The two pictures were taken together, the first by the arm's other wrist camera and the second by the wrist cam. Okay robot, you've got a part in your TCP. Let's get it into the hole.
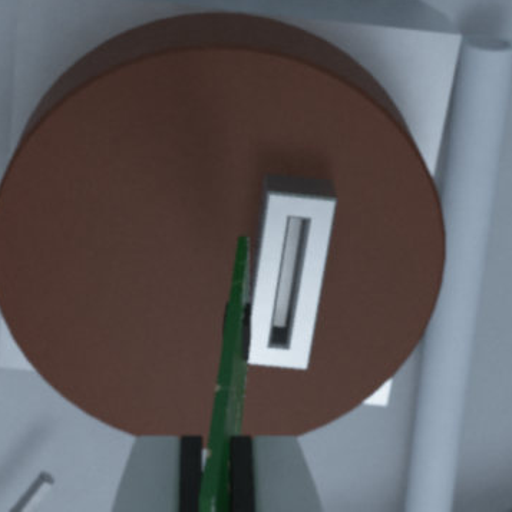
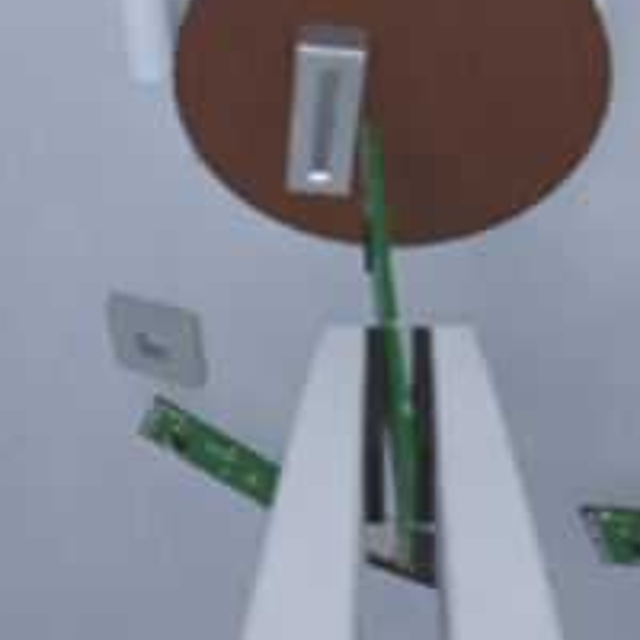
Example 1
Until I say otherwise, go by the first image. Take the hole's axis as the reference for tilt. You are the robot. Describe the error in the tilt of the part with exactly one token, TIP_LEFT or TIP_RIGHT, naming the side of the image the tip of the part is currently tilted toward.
TIP_RIGHT
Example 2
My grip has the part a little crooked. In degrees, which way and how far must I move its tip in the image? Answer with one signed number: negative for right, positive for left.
5°
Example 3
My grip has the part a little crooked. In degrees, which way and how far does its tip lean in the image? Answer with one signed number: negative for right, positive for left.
-5°
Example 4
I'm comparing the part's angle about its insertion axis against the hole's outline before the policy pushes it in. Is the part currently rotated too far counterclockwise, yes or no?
Yes.
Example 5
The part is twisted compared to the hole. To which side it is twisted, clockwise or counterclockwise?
Counterclockwise
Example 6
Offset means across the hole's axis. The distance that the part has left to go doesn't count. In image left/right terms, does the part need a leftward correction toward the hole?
No
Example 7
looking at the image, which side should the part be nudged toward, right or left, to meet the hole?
right
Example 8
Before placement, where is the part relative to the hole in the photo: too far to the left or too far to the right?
It's too far to the left.
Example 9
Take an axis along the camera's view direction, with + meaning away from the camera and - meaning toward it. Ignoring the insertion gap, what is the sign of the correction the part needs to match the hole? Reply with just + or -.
+
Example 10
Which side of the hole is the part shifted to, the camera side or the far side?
The camera side, 3 mm.
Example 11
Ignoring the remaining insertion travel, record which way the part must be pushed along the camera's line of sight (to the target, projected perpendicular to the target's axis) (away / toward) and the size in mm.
Away, 3 mm
